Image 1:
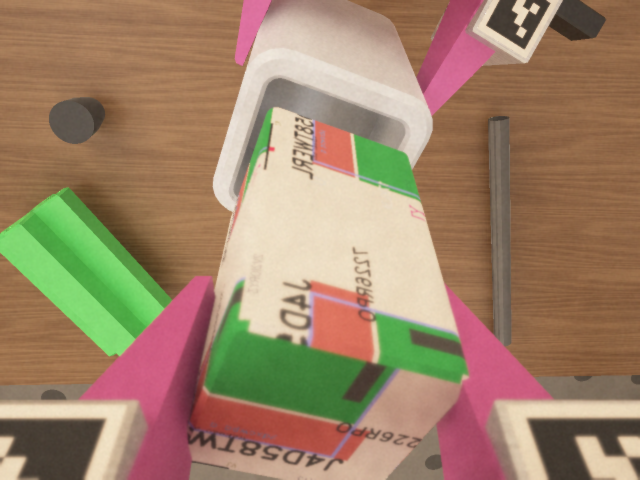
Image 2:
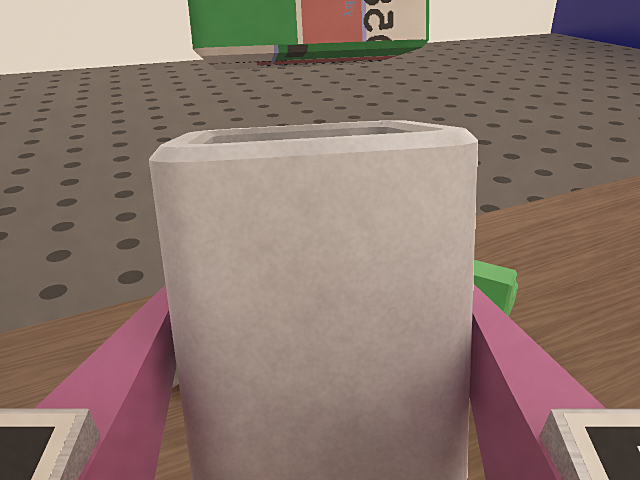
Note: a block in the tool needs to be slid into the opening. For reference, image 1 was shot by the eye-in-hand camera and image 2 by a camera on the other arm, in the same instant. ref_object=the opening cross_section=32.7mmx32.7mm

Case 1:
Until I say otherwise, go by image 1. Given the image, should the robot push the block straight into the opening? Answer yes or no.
Yes. It's lined up and straight, so guide it straight in.
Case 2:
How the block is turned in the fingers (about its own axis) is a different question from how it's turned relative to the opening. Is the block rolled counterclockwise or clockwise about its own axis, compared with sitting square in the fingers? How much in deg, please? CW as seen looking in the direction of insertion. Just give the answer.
clockwise, 21°
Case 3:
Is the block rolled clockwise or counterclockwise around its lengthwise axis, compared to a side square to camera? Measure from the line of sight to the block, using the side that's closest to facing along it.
clockwise
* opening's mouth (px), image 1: (316, 164)
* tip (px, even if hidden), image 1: (316, 189)
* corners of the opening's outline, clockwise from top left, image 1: (270, 75), (411, 127), (352, 236), (229, 198)
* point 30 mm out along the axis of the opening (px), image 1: (315, 244)
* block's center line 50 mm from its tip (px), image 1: (315, 380)
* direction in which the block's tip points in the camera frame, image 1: [0.00, -0.62, 0.79]
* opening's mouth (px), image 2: (308, 130)
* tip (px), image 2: (304, 60)
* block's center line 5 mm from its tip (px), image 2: (302, 25)
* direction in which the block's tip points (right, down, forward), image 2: [0.05, 0.96, 0.26]
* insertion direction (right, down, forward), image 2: [0.05, 0.96, 0.26]
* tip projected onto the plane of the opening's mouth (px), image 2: (308, 130)
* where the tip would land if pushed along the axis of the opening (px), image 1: (316, 164)
